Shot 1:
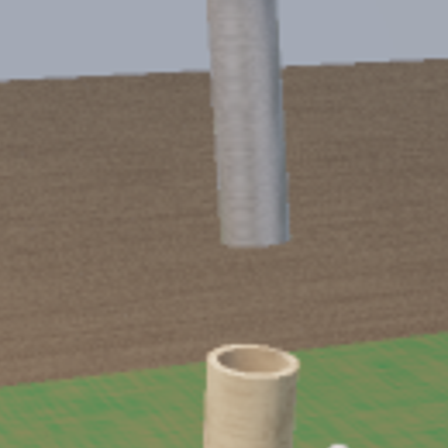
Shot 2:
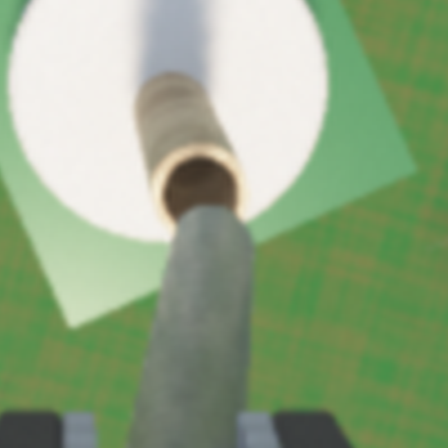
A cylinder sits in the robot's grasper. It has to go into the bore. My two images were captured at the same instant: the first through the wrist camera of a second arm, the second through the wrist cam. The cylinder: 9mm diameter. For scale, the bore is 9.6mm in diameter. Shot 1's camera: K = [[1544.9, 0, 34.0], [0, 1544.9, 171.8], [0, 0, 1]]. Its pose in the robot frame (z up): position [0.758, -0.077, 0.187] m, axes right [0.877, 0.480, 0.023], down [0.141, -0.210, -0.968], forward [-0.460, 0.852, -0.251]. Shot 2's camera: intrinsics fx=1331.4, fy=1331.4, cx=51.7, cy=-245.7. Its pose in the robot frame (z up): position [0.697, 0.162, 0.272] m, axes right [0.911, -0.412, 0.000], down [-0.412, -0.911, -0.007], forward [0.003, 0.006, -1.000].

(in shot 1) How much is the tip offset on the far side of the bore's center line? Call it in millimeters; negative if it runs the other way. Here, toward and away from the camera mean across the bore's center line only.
0.2
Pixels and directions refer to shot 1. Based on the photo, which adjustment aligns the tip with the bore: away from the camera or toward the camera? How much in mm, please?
Toward, 0.2 mm
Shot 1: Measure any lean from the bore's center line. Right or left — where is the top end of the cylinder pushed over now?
It is pushed over to the left.
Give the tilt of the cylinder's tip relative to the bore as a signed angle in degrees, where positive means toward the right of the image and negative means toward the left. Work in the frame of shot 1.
+7°
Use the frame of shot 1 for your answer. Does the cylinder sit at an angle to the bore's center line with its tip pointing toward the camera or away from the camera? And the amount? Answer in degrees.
Toward, 7 deg
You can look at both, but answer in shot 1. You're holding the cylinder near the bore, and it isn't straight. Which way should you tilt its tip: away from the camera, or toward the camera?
away
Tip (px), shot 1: (255, 240)
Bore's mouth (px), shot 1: (252, 360)
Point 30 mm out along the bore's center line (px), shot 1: (266, 142)
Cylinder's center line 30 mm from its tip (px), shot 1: (242, 11)
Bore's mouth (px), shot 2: (200, 194)
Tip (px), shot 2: (212, 246)
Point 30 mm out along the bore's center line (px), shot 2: (234, 293)
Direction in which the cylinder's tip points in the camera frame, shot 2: [0.16, 0.01, 0.99]
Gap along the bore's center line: 16.7 mm
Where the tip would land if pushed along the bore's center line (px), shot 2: (195, 196)
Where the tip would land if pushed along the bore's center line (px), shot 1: (248, 359)
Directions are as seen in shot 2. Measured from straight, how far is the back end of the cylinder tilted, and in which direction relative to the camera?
3°, toward the camera
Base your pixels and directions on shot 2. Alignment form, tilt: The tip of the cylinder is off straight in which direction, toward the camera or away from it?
The tip is off straight by 3° away from the camera.
